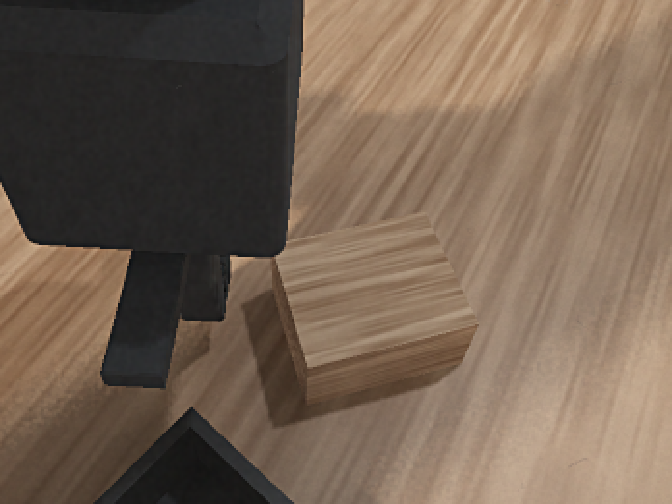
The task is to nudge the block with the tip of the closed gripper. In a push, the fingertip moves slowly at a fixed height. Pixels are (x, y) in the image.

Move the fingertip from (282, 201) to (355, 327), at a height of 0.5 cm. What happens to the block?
It slides, and turns counterclockwise by about 30° (seen from above).
